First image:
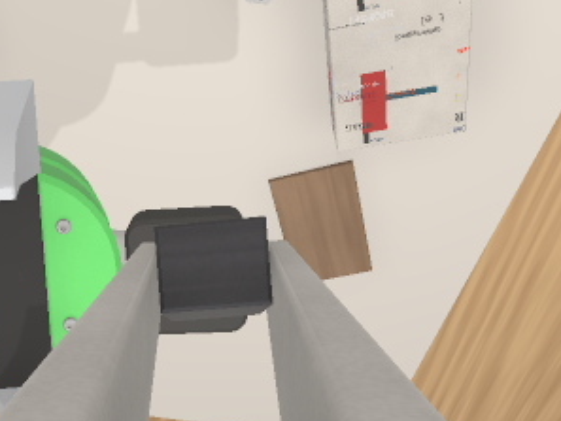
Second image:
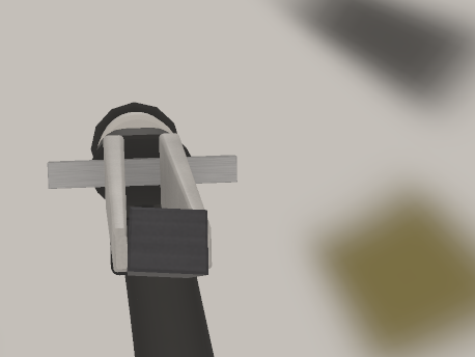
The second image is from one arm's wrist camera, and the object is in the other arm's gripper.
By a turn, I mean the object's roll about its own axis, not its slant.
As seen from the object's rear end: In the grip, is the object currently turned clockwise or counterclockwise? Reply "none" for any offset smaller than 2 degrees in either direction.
counterclockwise
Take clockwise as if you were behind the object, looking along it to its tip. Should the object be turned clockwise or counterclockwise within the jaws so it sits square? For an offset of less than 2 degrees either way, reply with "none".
clockwise
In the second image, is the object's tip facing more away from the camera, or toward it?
toward
